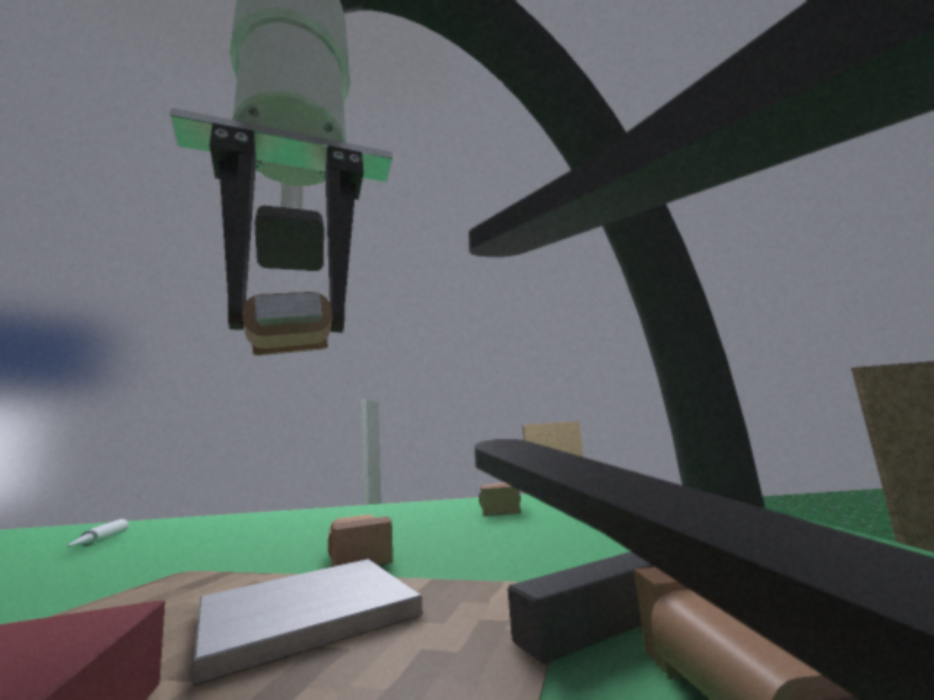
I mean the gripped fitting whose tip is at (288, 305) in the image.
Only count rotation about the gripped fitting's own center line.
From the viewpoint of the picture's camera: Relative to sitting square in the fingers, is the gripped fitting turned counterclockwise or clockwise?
counterclockwise
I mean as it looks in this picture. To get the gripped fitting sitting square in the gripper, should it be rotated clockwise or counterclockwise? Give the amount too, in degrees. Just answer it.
clockwise, 7°
